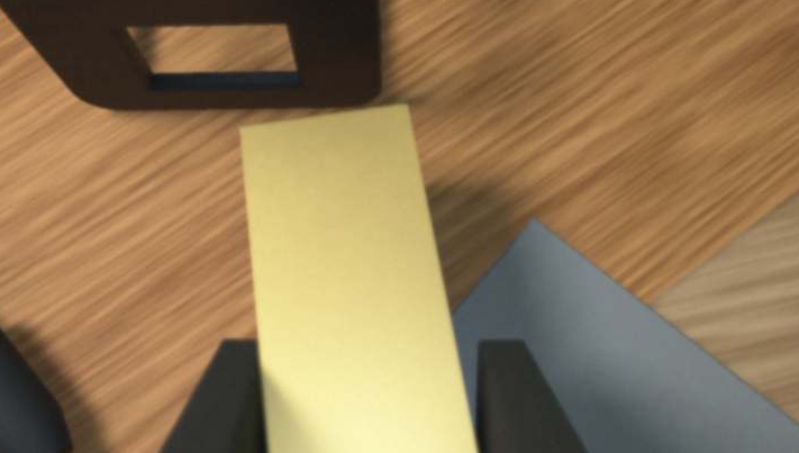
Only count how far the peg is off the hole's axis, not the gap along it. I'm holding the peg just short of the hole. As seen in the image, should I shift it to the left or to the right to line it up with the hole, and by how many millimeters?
To the left, 20.0 mm
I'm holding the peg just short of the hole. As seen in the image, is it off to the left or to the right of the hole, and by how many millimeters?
To the right, 20.0 mm
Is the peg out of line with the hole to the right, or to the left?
right
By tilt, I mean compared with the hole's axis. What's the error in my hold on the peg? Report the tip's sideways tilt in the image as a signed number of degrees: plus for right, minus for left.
-8°
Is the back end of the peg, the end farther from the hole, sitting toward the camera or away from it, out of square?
Toward the camera
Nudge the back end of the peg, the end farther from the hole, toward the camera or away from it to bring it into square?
Away from it
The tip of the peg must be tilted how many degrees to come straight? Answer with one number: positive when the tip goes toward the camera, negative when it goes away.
+7°
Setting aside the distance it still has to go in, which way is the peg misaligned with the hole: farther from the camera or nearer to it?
Nearer
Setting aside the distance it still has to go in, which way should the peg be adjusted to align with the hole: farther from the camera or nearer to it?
Farther
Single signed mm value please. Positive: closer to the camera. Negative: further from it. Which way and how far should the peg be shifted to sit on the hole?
-3.4
